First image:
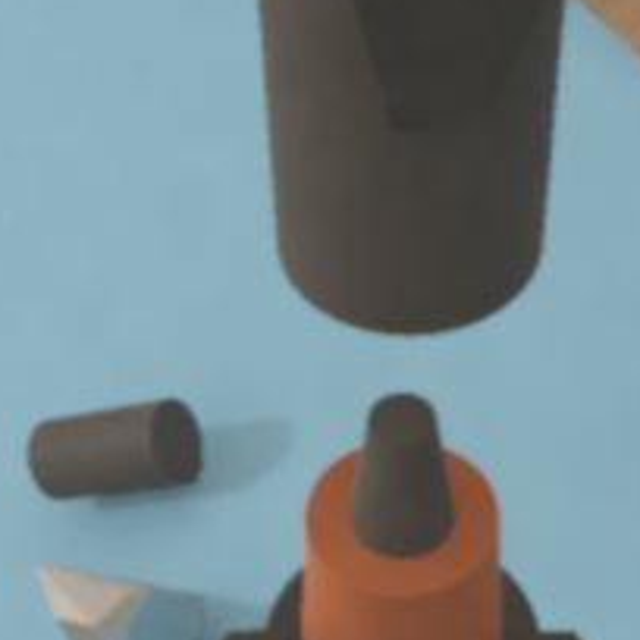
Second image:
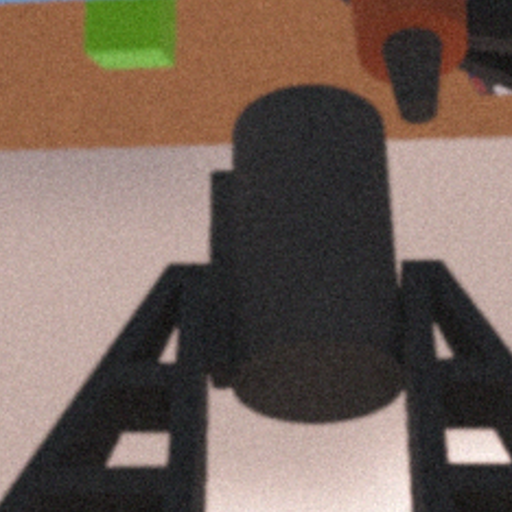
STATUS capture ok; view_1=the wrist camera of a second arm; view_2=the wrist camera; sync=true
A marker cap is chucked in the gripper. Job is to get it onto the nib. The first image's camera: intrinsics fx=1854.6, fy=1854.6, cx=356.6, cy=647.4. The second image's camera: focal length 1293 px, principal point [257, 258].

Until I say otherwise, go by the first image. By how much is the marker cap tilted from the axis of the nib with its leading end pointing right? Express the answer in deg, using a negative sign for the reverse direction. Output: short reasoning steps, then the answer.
Leading end at [409, 239]
10 mm back along its center line: [410, 122]
If it were straight, that would be at [410, 121]
The difference has a component of 0.0 px left
At about 16.13 px/mm, that's 0.0 / 16.13 = 0.0 mm
Its rear end leans asin(0.0 / 10) = 0° that way
Answer: 0

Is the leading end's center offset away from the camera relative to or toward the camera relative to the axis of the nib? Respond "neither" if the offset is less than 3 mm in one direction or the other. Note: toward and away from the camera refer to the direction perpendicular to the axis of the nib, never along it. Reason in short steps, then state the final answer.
The first image: leading end at [409, 239], nib at [402, 418]
The second image: leading end at [308, 133], nib at [418, 112]
Let g be the gap along the axis, d the offset away from the first image's camera, and s the offset to the right in the first image
s ≈ 0.4 mm
In the first image it looks 11.8 mm out along the axis: 0.64 g + 0.77 d = 11.8
In the second image it looks -12.9 mm across the axis (right is positive): -0.99 d + 0.11 s = -12.9
Solving: g = 2.7 mm, d = 13.1 mm
Answer: away
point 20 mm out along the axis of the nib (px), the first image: [402, 183]
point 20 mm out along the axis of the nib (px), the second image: [433, 251]
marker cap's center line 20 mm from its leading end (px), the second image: [314, 275]
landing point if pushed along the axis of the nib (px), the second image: [307, 114]
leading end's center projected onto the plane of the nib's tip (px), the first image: [409, 270]
